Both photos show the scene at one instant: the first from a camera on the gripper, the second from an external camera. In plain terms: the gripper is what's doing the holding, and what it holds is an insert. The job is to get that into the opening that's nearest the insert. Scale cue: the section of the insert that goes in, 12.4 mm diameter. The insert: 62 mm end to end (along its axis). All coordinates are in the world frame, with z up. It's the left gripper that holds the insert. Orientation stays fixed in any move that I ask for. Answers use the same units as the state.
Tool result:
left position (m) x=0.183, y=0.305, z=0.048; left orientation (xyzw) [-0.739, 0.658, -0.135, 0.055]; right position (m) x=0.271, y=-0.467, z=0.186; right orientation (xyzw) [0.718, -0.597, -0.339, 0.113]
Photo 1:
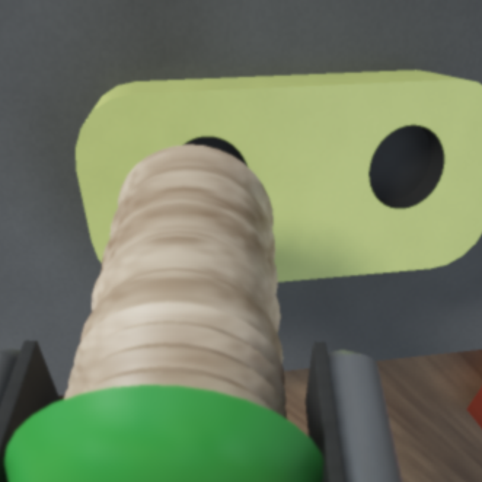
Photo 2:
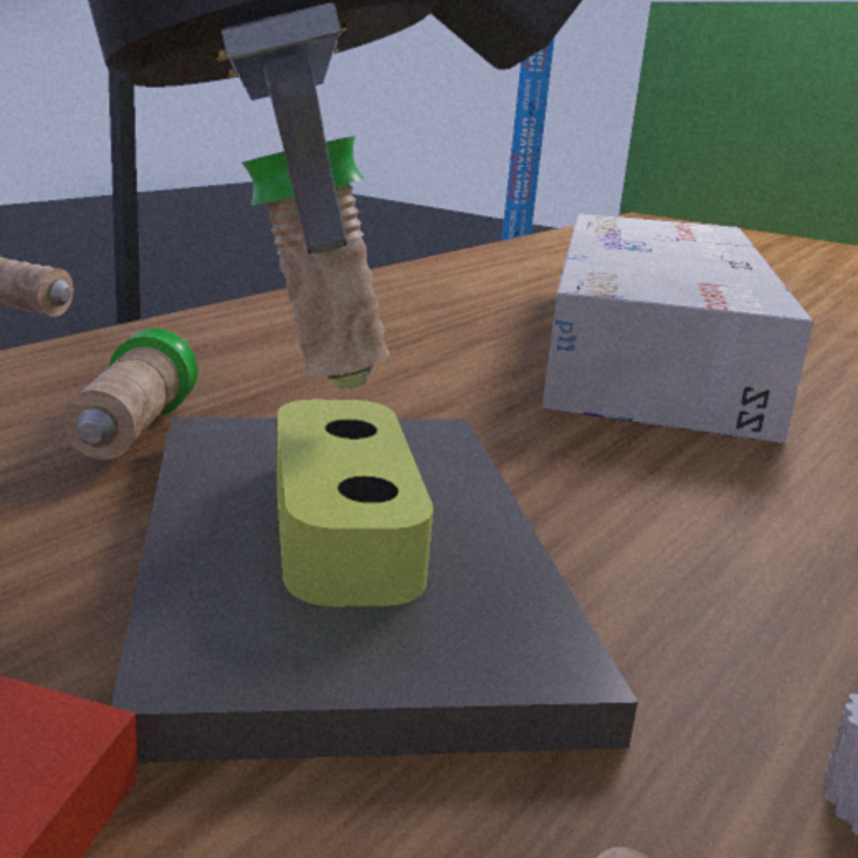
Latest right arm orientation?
[0.718, -0.597, -0.339, 0.113]
